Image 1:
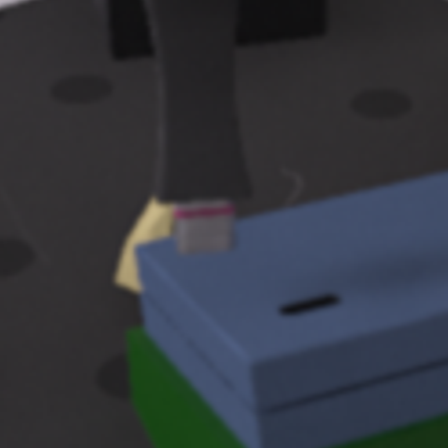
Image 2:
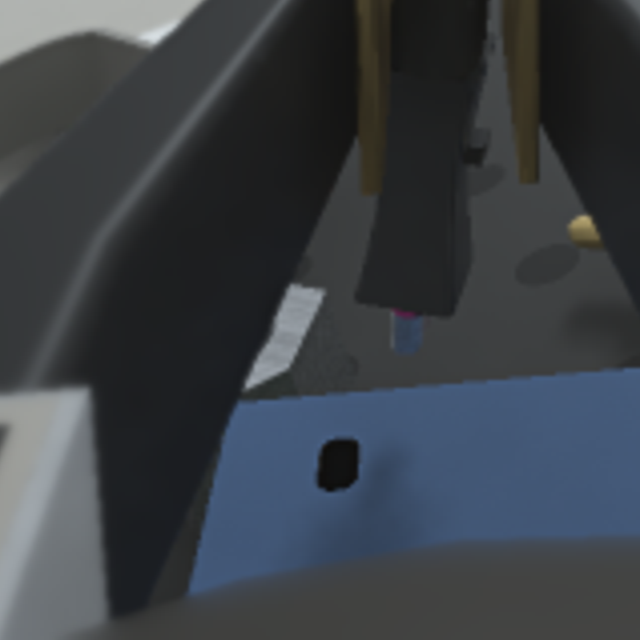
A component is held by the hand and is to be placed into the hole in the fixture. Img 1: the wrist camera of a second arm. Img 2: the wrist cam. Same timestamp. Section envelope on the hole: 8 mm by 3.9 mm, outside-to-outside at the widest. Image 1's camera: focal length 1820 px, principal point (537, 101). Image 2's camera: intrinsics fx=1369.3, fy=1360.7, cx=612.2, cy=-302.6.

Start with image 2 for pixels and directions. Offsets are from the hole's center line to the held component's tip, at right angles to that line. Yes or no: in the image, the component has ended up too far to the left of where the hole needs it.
No
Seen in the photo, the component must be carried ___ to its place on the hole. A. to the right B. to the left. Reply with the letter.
B
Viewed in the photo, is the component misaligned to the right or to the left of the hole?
Right
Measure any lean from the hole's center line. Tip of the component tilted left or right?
Left
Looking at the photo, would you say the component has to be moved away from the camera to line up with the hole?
No
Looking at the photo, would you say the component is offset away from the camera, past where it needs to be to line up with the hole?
Yes
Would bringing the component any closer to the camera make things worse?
No
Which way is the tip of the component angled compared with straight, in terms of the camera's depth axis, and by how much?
Away from the camera, 6°
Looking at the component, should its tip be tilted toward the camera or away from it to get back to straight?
toward
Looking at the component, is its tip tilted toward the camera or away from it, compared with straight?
away
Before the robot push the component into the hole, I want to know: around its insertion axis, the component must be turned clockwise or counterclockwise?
Counterclockwise
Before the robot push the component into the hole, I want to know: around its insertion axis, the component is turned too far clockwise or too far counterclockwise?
Too far clockwise
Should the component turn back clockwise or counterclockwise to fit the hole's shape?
counterclockwise
